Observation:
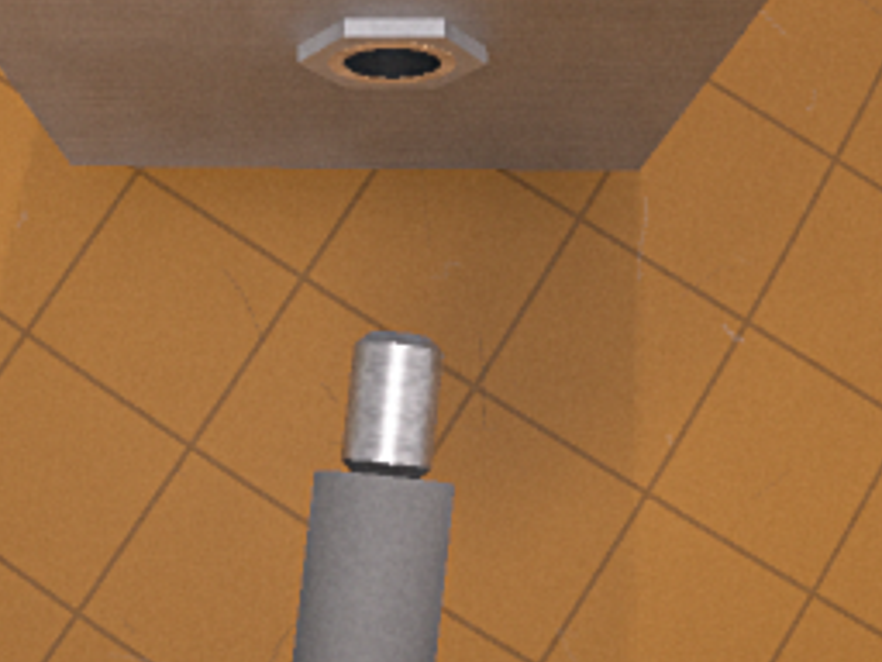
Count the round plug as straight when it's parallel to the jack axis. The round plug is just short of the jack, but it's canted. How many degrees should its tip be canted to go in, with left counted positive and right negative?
+6°

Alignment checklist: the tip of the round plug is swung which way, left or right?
right

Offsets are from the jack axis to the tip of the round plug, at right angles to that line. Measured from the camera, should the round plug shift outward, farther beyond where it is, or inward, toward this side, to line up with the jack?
Inward

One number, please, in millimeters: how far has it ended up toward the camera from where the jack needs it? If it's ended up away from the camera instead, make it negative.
-9.6 mm

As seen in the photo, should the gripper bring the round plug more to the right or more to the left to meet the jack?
It should bring it more to the left.

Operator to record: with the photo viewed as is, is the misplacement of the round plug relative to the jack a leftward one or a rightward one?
Rightward

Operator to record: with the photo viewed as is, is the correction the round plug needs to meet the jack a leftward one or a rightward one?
Leftward
